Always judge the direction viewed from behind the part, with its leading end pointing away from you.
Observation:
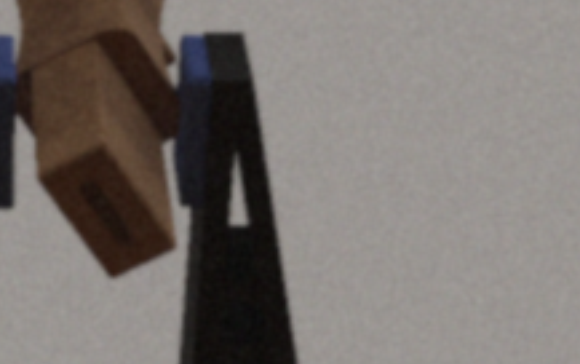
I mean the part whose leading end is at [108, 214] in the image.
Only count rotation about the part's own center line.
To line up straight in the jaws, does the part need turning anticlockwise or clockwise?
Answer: Anticlockwise
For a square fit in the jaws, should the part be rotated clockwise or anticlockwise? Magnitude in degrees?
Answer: 31° anticlockwise
